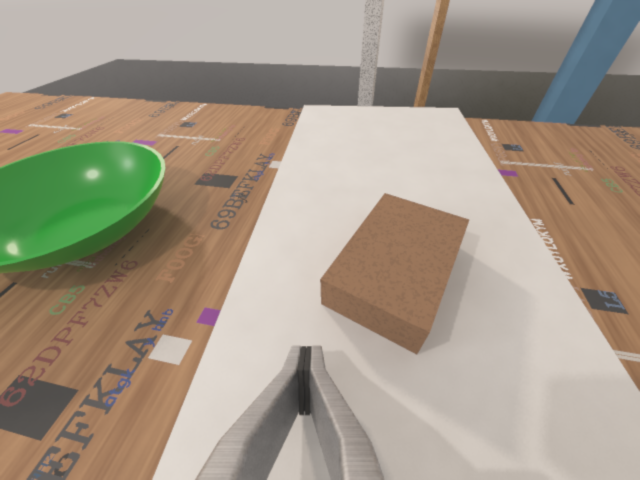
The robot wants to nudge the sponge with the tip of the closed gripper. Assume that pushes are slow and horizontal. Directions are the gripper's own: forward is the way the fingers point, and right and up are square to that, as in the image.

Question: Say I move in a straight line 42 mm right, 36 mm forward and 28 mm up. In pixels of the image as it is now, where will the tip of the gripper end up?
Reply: [376, 290]

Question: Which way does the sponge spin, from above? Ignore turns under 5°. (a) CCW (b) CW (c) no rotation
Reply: c

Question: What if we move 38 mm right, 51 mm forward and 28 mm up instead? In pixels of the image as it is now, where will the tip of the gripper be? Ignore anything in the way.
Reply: [366, 284]

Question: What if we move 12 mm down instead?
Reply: [307, 386]

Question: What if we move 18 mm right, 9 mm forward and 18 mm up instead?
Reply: [340, 323]

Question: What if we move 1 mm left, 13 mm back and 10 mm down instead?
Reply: [303, 402]
